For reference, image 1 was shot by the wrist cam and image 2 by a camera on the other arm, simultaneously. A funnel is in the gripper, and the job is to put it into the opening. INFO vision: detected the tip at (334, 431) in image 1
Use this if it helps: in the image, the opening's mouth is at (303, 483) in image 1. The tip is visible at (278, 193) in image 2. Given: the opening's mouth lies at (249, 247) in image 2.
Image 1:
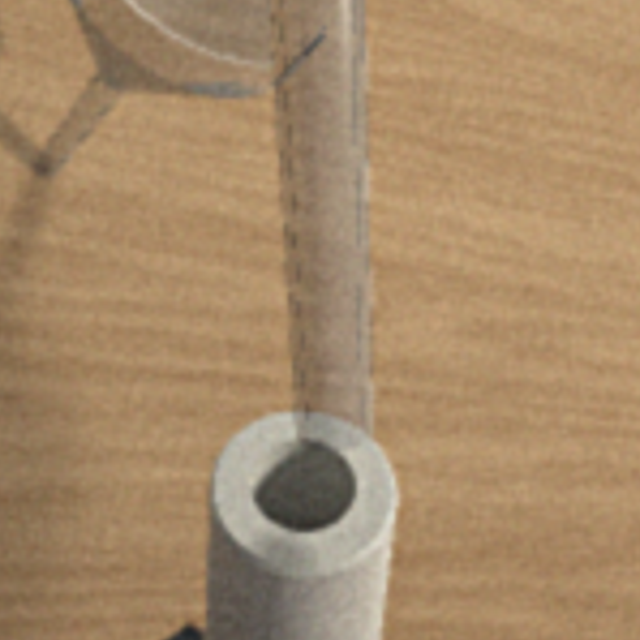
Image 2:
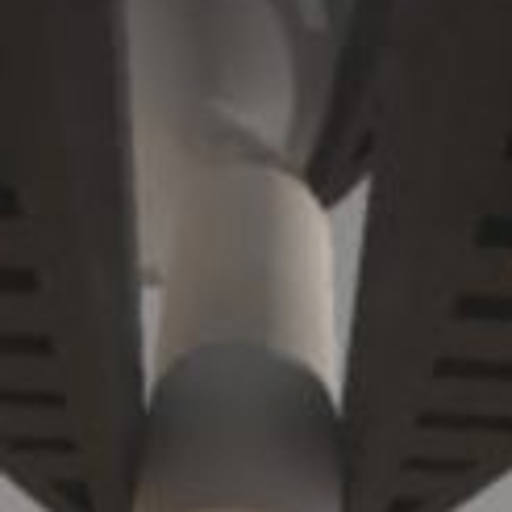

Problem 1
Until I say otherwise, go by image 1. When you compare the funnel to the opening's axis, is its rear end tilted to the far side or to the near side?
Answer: Far side
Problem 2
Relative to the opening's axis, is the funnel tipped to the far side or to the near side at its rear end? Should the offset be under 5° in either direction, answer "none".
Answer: Far side
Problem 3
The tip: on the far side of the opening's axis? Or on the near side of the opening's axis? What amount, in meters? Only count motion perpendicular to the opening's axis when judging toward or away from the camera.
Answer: 0.0020 m to the near side
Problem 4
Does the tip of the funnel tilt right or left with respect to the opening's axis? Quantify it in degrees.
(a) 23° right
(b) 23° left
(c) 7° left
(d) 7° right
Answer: d
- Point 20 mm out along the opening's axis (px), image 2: (253, 143)
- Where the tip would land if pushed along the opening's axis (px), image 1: (327, 508)
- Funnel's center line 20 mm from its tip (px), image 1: (323, 165)
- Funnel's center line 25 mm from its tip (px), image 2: (224, 147)
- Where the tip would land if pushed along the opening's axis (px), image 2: (278, 237)
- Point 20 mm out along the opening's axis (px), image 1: (318, 282)
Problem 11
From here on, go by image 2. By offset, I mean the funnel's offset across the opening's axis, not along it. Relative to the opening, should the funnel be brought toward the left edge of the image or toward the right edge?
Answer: It should be brought toward the left edge.
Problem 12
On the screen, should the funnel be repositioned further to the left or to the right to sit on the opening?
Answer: It should be repositioned further to the left.
